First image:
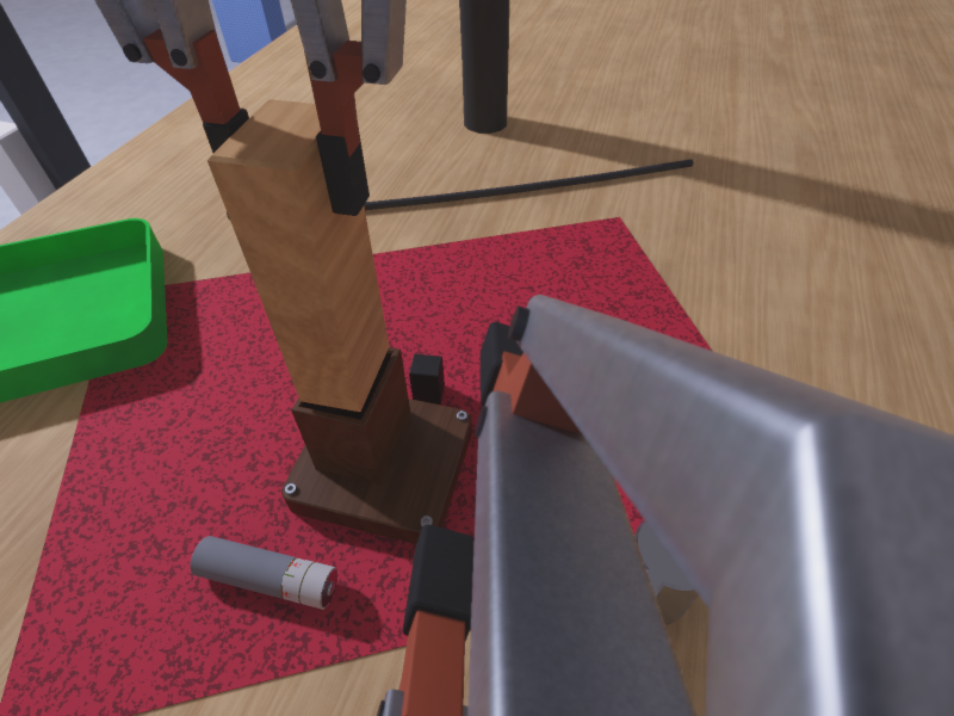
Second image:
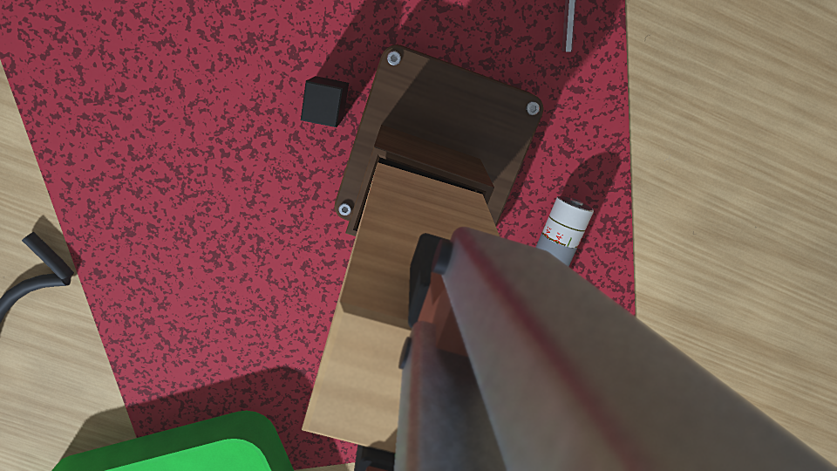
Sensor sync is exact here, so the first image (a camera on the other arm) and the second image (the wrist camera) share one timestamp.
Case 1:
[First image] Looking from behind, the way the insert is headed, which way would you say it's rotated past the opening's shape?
Counterclockwise.

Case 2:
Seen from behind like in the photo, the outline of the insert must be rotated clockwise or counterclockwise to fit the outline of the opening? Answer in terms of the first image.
clockwise

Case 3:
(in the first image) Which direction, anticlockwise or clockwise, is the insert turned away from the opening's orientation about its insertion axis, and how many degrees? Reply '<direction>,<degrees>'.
anticlockwise,2.0
